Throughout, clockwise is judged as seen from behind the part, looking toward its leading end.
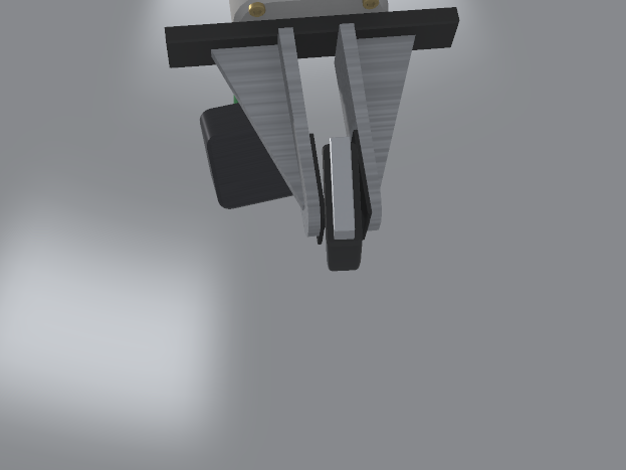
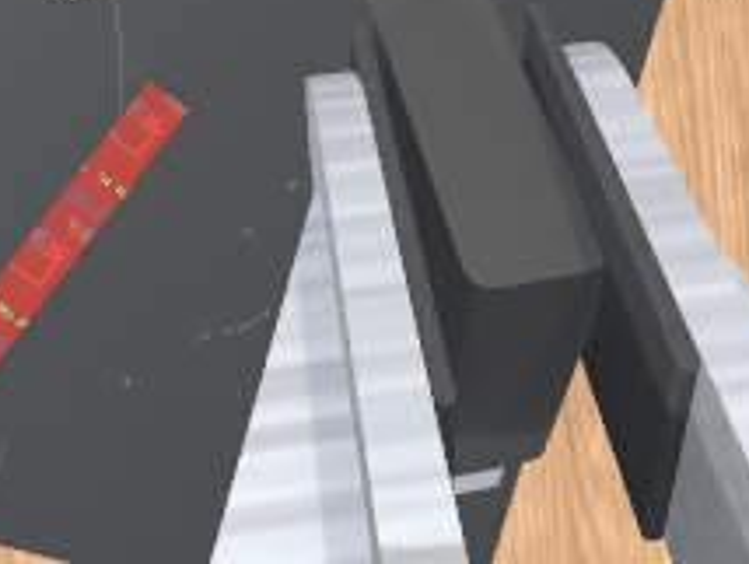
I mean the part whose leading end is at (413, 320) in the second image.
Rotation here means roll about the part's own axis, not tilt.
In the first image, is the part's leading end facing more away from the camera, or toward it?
toward

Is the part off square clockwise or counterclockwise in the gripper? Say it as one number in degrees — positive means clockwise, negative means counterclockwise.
-5

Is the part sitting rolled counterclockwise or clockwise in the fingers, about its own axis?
counterclockwise
